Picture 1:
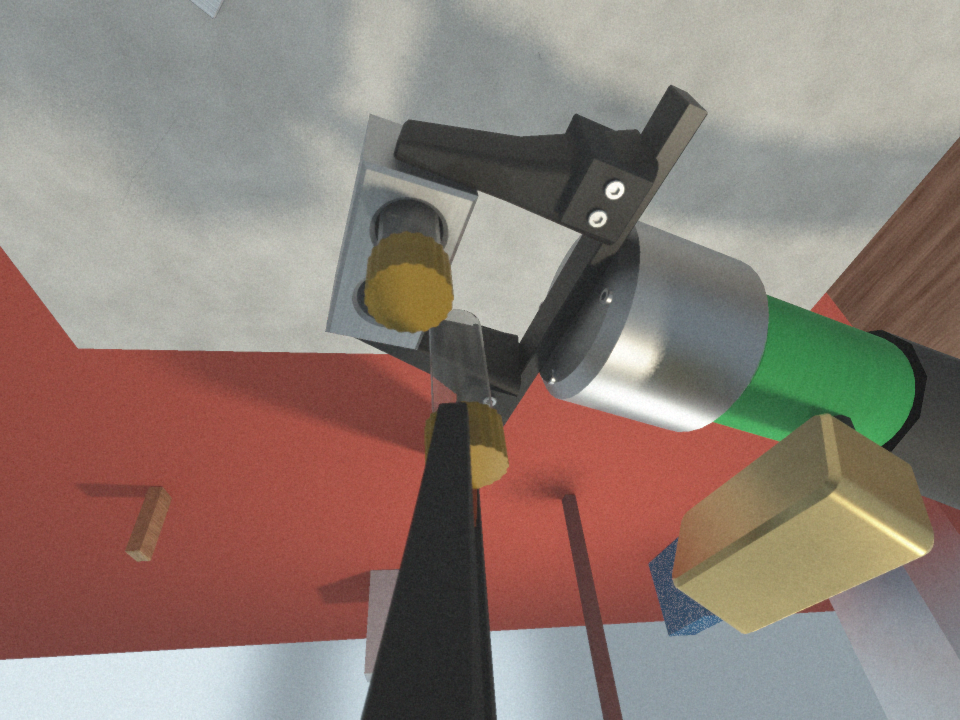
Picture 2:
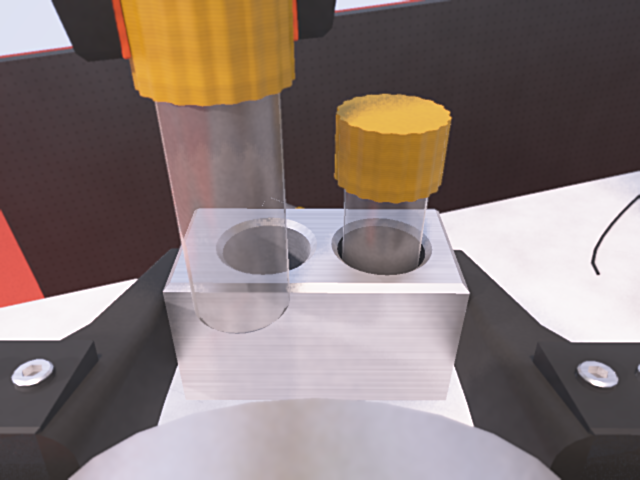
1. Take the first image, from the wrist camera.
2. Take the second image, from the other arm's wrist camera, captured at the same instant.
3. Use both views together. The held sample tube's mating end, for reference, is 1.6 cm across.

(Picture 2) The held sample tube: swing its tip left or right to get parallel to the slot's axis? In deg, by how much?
left, 1°
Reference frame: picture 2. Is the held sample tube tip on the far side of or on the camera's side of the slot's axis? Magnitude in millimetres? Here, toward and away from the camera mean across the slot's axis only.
camera's side, 20.9 mm
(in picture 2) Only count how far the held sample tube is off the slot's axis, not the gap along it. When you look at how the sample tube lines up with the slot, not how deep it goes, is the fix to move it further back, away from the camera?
Yes
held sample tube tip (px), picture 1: (455, 326)
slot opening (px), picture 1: (388, 301)
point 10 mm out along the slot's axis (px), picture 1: (387, 323)
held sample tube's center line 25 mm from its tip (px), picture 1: (460, 388)
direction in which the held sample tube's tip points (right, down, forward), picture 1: [-0.09, -0.72, 0.69]
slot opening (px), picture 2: (266, 243)
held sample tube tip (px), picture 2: (243, 303)
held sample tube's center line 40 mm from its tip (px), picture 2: (214, 60)
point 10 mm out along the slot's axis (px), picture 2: (264, 201)
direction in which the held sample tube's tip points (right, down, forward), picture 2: [0.01, 0.83, 0.56]
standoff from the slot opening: 2.5 mm
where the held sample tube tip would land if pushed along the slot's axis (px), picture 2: (244, 314)
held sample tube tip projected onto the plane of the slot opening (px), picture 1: (454, 321)
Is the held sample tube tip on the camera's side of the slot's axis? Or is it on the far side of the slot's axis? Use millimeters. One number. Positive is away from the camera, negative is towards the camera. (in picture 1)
8.5
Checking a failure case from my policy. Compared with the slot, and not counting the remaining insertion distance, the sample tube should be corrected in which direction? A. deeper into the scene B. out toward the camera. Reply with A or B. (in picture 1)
B
